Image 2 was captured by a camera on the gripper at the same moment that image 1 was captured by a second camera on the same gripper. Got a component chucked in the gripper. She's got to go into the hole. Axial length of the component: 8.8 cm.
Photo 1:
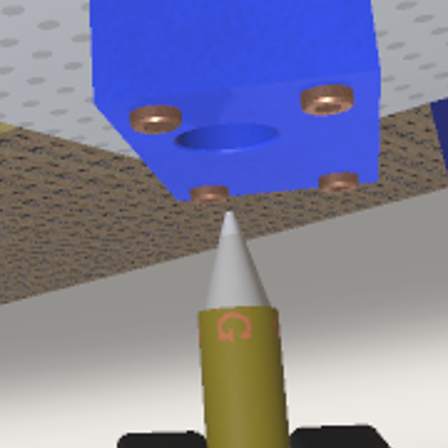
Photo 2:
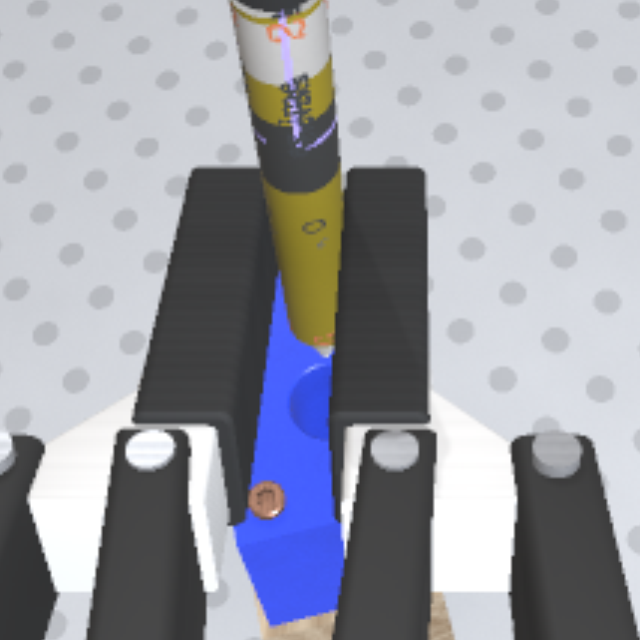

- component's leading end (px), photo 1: [229, 212]
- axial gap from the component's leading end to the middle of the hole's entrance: 8.0 mm
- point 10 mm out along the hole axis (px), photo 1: [234, 222]
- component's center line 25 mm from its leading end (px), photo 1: [247, 432]
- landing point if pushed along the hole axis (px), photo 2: [329, 377]
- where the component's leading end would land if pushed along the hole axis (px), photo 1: [224, 147]
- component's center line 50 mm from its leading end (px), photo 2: [299, 160]
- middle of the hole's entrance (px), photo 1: [227, 139]
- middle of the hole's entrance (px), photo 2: [329, 400]
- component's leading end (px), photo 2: [326, 354]
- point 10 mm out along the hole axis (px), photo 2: [324, 372]

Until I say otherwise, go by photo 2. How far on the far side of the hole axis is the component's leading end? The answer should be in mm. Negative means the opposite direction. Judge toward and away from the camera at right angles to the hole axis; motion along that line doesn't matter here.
3.8

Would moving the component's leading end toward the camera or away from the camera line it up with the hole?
toward
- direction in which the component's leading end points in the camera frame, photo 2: [0.00, 0.52, 0.85]

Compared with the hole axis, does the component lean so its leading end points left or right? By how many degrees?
0°
